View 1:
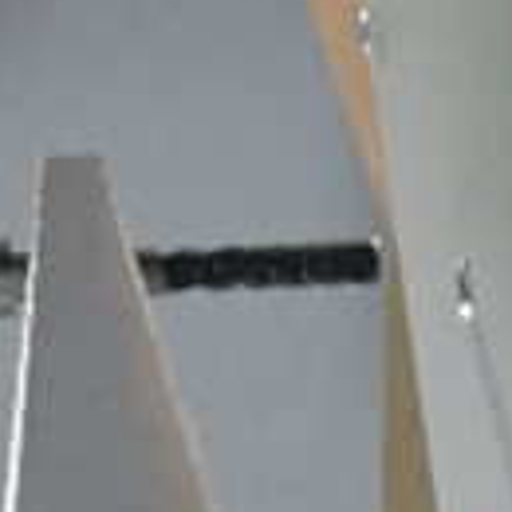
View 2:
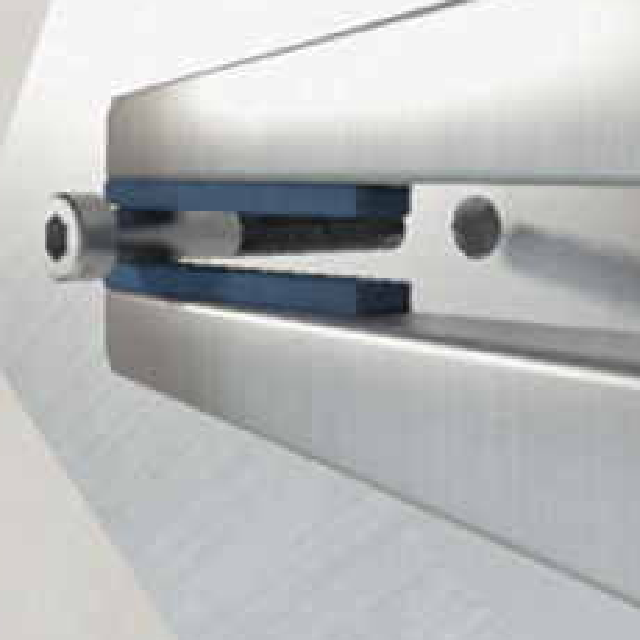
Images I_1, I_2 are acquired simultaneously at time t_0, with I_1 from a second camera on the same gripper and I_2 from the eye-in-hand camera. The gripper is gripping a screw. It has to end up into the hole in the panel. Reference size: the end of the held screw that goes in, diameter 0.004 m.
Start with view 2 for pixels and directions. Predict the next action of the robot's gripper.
Move the screw 3.6 mm toward the viewer. Then push it straight in.
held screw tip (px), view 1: (378, 261)
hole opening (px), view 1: (464, 285)
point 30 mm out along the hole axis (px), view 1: (68, 307)
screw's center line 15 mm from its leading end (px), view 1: (183, 270)
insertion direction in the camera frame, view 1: [1.00, -0.06, -0.05]
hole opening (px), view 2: (476, 227)
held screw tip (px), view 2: (390, 227)
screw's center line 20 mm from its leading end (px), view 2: (189, 233)
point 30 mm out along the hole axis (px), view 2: (178, 237)
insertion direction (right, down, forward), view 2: [0.83, 0.00, 0.55]
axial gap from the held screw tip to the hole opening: 5.8 mm
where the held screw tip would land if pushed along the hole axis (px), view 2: (441, 225)
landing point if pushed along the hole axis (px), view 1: (454, 257)
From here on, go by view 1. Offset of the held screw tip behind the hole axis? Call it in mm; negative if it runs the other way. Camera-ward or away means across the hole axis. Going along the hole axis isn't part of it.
+2.9
